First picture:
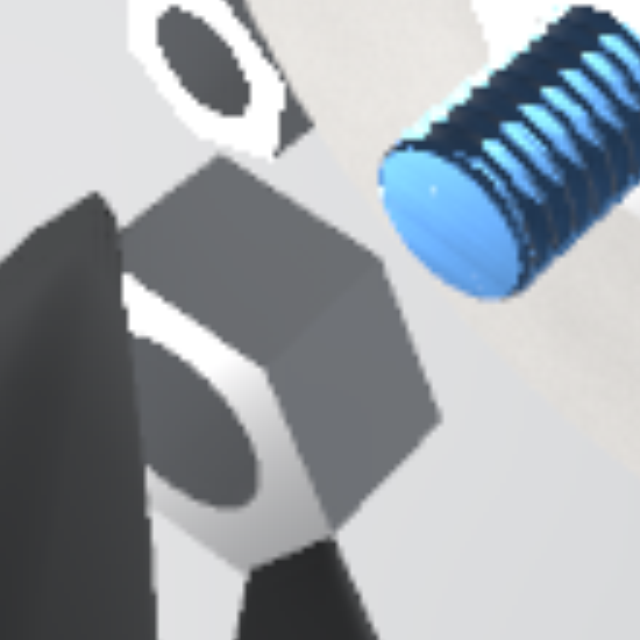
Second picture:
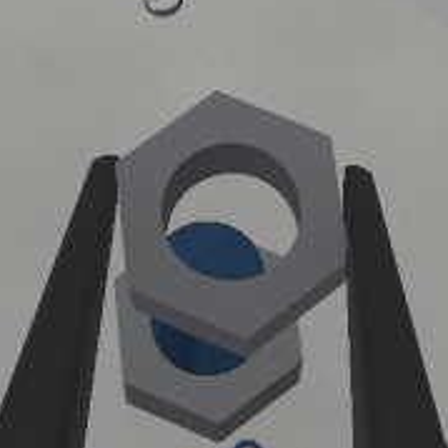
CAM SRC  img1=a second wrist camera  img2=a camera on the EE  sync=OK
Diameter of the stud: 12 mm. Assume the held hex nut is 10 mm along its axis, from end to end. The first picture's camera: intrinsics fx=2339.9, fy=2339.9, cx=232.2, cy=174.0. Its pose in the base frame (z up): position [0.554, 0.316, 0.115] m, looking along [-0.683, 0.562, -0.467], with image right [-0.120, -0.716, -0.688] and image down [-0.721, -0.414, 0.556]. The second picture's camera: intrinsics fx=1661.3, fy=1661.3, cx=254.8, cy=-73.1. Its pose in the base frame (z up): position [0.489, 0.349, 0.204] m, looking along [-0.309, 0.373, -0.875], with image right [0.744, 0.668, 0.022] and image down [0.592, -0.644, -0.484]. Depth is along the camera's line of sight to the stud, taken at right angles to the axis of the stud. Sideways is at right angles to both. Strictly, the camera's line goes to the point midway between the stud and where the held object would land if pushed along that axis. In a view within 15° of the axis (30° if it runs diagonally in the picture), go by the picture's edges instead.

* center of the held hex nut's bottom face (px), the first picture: [288, 312]
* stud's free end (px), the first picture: [448, 225]
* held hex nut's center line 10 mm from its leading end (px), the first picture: [175, 419]
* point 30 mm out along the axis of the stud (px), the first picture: [88, 541]
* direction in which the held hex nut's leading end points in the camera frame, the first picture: [0.63, -0.55, 0.54]
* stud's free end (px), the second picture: [206, 275]
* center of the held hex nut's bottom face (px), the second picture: [232, 237]
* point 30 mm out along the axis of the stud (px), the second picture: [205, 167]
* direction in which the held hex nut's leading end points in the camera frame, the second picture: [0.00, 0.40, 0.92]
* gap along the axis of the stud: 12.2 mm
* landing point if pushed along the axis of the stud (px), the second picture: [231, 277]
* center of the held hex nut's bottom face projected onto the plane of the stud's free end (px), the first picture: [427, 192]

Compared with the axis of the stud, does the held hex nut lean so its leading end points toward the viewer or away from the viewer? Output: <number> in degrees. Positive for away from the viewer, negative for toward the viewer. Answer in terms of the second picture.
+5

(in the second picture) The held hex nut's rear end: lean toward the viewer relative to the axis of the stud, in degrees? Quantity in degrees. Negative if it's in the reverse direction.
+5
